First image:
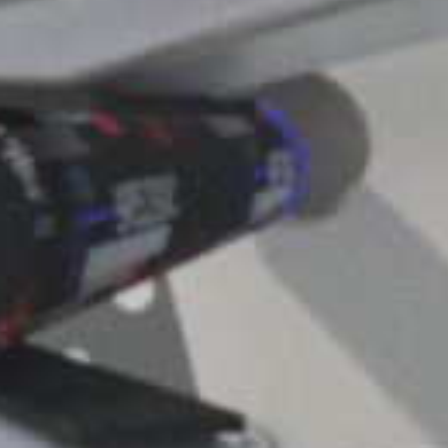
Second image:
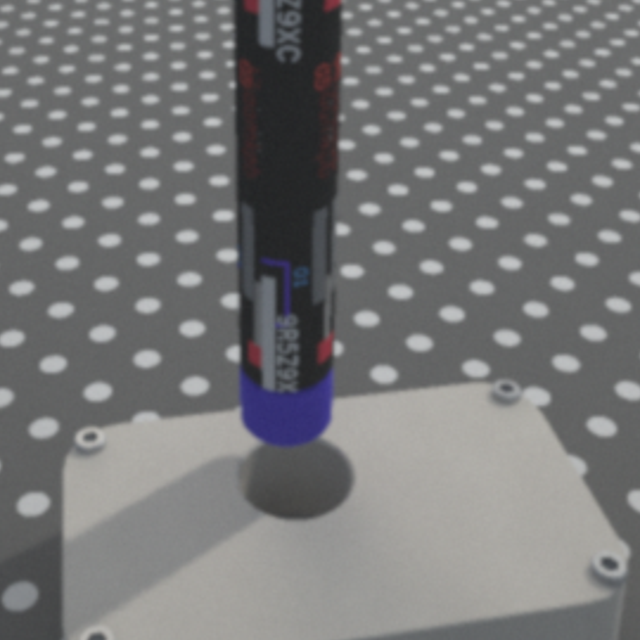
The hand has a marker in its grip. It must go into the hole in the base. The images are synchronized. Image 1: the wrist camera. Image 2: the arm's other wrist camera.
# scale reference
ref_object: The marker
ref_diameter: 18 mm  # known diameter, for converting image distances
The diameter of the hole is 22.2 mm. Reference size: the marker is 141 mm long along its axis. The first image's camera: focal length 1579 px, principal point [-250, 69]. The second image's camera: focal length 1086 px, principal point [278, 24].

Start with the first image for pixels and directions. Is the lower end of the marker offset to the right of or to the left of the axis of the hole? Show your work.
Leading end at [238, 164], hole at [284, 146]
Gap along the axis ≈ 10.7 mm
Pushed straight in, it lands at [257, 161]
Its miss has a component of 27.4 px to the left
Scale that way ≈ 7.37 px/mm
Offset = 27.4 / 7.37 = 3.7 mm
Final answer: Left
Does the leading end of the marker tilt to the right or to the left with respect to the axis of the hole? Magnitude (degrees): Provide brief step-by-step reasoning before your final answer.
Leading end at [238, 164]
50 mm back along its center line: [153, 183]
If it were straight, that would be at [122, 180]
The difference has a component of 30.9 px to the right
At about 9.25 px/mm, that's 30.9 / 9.25 = 3.3 mm
Its back end leans asin(3.3 / 50) = 4° that way, so its leading end points to the left
Final answer: 4° left
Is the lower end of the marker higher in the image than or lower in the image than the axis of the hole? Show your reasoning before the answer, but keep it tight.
Leading end at [238, 164], hole at [284, 146]
Gap along the axis ≈ 10.7 mm
Pushed straight in, it lands at [257, 161]
Its miss has a component of 15.4 px toward the bottom of the picture
Scale that way ≈ 7.18 px/mm
Offset = 15.4 / 7.18 = 2.1 mm
Final answer: Lower
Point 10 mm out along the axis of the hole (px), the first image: [268, 148]
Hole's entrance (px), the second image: [295, 474]
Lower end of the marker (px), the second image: [286, 415]
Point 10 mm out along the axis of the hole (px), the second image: [295, 432]
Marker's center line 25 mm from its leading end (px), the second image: [286, 312]
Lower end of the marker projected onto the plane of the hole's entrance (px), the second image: [285, 460]
